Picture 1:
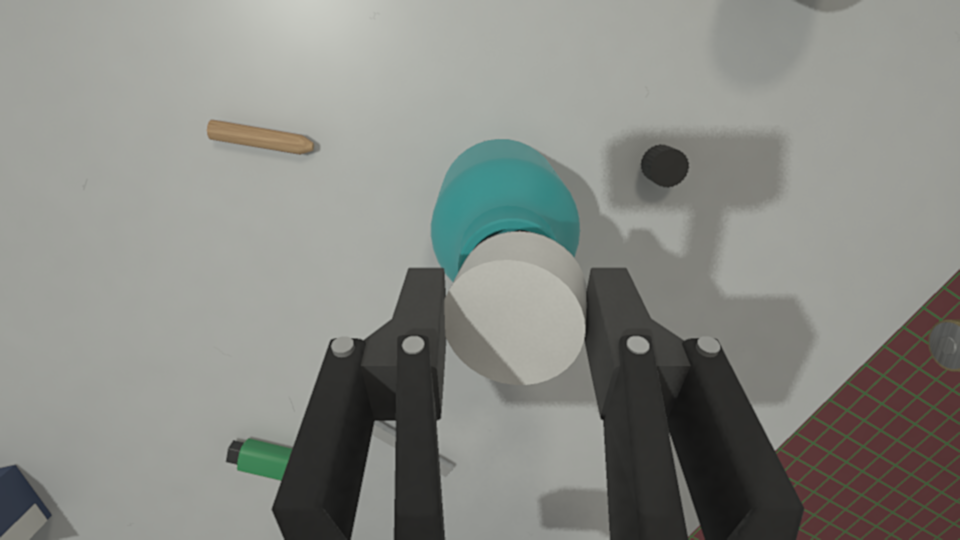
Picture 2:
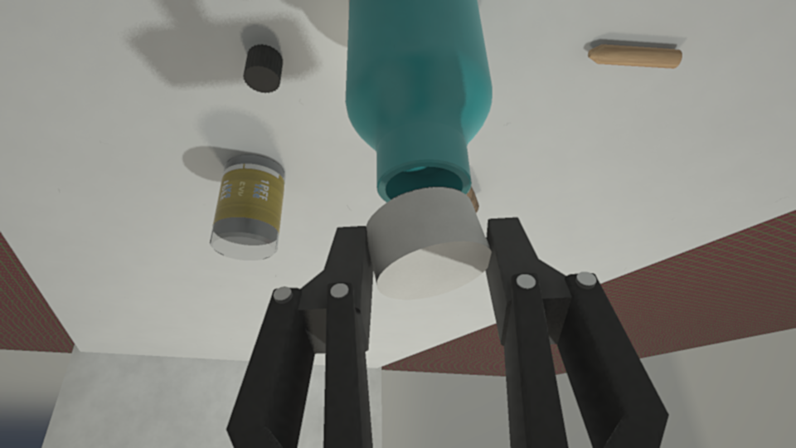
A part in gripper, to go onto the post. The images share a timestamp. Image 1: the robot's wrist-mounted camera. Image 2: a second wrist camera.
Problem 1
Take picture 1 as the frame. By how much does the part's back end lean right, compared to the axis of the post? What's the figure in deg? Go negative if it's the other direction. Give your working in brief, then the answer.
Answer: Leading end at [521, 291]
10 mm back along its center line: [516, 308]
If it were straight, that would be at [524, 306]
The difference has a component of 8.0 px left
At about 3.72 px/mm, that's 8.0 / 3.72 = 2.2 mm
Its back end leans asin(2.2 / 10) = 13° that way, so its leading end points right
So: -13
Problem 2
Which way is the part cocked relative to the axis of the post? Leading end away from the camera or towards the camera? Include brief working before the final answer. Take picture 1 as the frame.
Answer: Leading end at [521, 291]
10 mm back along its center line: [516, 308]
If it were straight, that would be at [524, 306]
The difference has a component of 1.1 px away from the camera
At about 3.35 px/mm, that's 1.1 / 3.35 = 0.3 mm
Its back end leans asin(0.3 / 10) = 2° that way, so its leading end points towards the camera
So: towards
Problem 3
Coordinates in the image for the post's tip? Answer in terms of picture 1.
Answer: [511, 270]
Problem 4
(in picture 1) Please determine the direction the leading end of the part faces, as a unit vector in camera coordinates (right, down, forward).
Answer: [0.21, -0.42, 0.88]
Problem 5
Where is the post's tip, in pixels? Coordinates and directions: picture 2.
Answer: [424, 189]
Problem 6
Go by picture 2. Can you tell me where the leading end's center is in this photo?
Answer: [419, 222]
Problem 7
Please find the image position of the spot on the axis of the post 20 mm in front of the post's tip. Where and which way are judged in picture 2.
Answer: [427, 241]
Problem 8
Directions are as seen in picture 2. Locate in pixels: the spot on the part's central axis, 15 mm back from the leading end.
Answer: [431, 261]
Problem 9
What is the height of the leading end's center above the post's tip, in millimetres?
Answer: 13.4 mm
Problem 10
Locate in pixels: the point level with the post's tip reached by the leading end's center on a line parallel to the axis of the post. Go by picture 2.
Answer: [417, 187]
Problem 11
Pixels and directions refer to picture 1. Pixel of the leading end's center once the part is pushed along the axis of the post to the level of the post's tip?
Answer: [518, 273]
